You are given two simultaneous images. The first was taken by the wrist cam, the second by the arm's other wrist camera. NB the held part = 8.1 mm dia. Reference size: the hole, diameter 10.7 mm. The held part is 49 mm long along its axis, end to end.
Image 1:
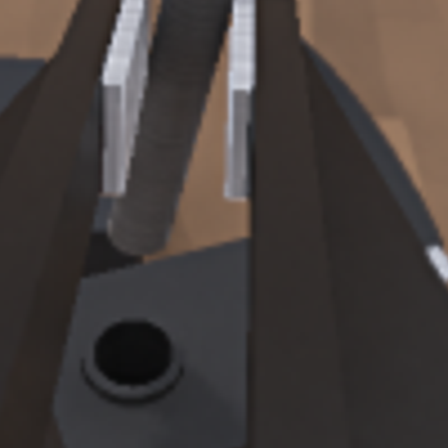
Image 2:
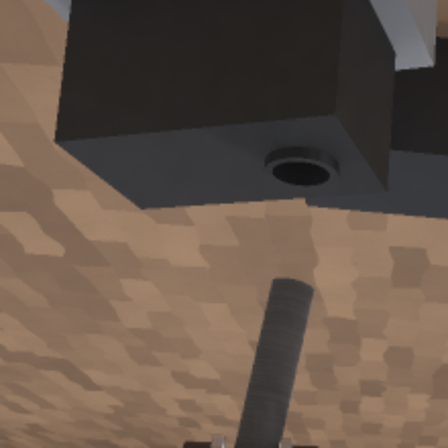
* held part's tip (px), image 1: (139, 231)
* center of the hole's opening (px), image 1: (133, 352)
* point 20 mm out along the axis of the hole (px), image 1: (137, 257)
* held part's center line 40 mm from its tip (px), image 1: (196, 7)
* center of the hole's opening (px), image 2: (301, 174)
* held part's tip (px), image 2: (293, 285)
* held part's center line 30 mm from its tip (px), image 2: (258, 442)
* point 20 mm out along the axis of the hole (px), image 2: (293, 277)
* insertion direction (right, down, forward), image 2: [0.07, -0.98, 0.17]
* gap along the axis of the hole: 0.0203 m
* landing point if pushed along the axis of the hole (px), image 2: (301, 183)
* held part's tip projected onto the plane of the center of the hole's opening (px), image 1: (135, 327)
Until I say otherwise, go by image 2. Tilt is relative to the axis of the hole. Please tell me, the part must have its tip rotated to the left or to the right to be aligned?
To the left.
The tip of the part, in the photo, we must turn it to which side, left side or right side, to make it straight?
left
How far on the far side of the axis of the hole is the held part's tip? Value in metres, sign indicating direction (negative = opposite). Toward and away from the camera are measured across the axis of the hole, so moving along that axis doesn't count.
0.0041
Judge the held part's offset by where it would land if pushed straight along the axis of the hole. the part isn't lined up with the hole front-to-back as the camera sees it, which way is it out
back, away from the camera
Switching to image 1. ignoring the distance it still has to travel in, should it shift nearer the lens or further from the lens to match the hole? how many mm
nearer the lens, 4.1 mm
